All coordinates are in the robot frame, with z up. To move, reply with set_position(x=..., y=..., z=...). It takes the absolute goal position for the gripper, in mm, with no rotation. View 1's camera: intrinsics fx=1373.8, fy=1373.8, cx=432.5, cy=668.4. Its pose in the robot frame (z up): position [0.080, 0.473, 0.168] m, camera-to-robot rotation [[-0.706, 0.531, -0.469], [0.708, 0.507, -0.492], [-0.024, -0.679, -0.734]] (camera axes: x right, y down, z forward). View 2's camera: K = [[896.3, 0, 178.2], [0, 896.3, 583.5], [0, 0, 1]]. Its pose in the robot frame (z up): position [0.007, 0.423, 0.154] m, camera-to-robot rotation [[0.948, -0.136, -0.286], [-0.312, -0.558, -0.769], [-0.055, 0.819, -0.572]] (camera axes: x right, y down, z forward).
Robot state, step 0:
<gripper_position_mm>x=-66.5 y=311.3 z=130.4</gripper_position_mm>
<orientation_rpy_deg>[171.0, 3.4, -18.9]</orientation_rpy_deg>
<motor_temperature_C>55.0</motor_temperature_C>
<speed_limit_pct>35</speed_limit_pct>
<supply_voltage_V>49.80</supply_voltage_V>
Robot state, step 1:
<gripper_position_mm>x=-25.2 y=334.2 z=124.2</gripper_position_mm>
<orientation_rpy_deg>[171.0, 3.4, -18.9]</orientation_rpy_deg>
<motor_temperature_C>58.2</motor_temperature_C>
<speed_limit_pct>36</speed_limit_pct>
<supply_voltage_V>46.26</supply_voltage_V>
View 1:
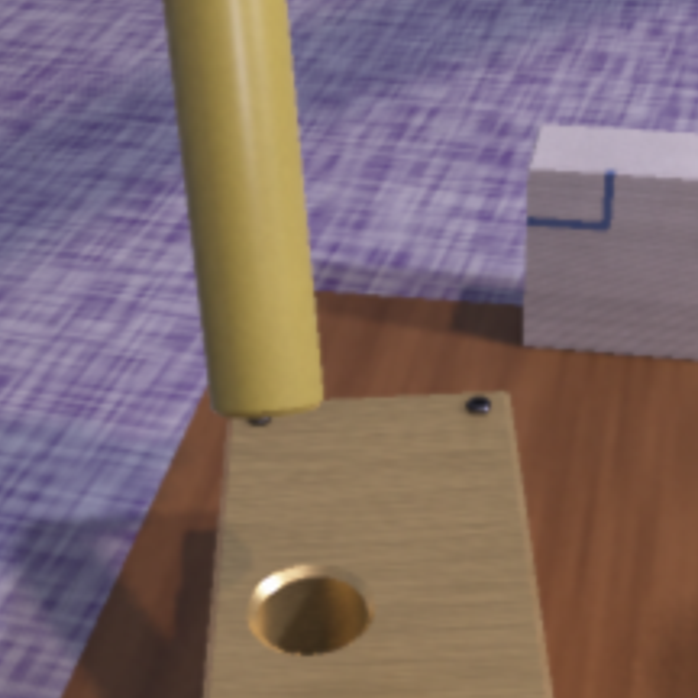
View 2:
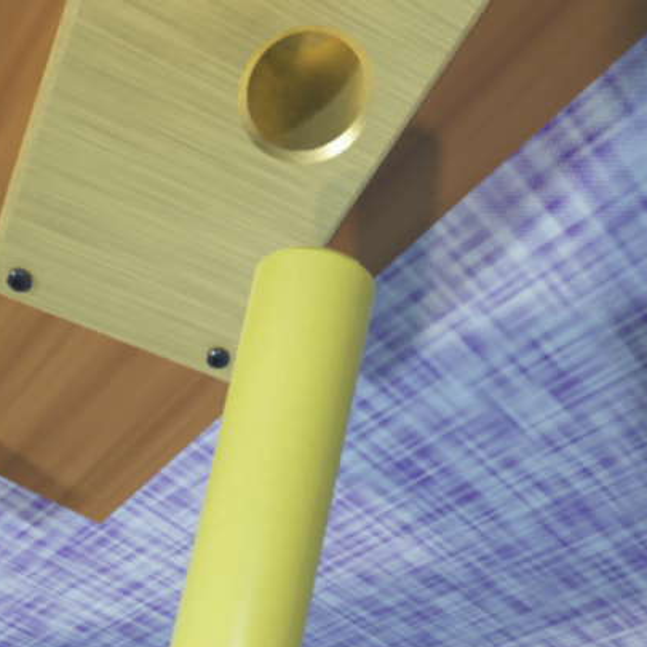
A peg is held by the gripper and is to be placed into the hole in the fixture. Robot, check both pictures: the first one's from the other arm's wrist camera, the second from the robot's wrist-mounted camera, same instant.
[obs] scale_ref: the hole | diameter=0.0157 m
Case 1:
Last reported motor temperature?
58.2 C
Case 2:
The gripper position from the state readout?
x=-25.2 y=334.2 z=124.2
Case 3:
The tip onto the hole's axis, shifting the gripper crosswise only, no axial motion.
set_position(x=-24.8, y=338.6, z=124.2)
